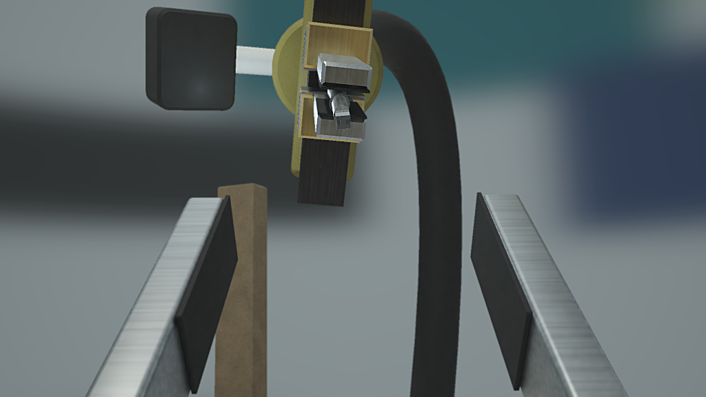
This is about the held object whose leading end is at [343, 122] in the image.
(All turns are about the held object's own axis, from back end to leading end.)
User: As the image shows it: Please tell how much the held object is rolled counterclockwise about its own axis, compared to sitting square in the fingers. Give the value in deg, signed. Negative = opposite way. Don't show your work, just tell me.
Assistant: 11
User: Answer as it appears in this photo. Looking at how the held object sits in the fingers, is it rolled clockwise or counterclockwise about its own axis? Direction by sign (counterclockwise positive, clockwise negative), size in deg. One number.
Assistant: 11
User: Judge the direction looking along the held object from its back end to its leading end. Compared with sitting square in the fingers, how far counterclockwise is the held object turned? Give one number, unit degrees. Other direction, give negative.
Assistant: -11
